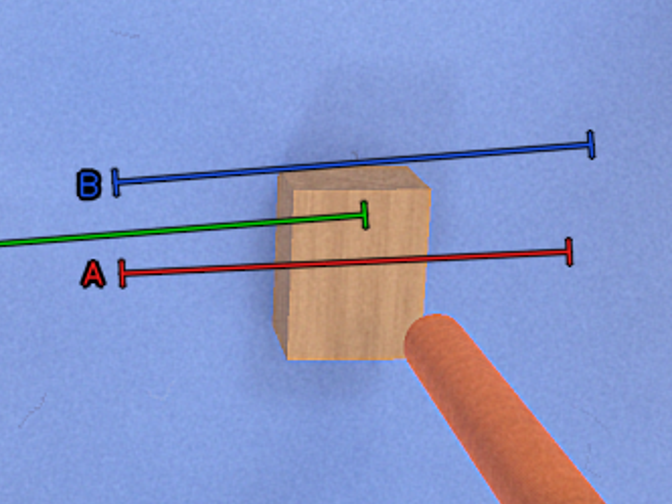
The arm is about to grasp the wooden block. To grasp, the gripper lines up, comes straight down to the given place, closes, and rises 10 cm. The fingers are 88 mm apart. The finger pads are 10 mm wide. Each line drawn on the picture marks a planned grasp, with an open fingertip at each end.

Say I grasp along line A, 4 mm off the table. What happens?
It's held firmly, and lifts cleanly.
